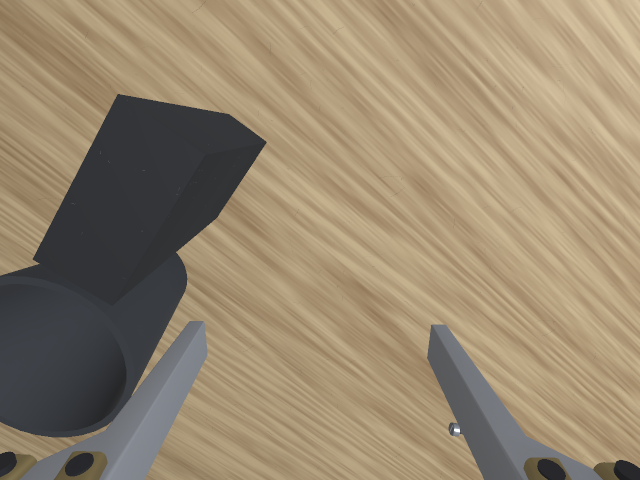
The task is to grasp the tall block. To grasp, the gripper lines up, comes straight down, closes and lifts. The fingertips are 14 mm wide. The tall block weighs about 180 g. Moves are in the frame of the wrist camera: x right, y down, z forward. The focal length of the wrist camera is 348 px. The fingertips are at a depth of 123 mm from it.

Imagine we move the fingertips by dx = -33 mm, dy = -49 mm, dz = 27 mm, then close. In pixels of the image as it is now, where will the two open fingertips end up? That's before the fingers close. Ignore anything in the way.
[150, 207] and [332, 210]

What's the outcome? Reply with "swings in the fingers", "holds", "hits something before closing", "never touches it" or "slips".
hits something before closing

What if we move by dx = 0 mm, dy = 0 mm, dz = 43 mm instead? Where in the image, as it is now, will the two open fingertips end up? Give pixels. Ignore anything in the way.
[235, 313] and [400, 315]

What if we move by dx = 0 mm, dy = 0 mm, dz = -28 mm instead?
[172, 368] and [461, 372]

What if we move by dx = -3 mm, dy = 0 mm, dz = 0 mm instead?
[196, 338] and [419, 341]

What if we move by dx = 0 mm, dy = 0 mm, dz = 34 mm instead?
[230, 317] and [405, 320]

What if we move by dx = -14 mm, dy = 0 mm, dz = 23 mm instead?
[191, 323] and [379, 326]

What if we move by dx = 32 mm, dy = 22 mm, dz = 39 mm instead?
[301, 361] and [471, 363]

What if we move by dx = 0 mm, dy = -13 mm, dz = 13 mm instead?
[217, 296] and [418, 299]
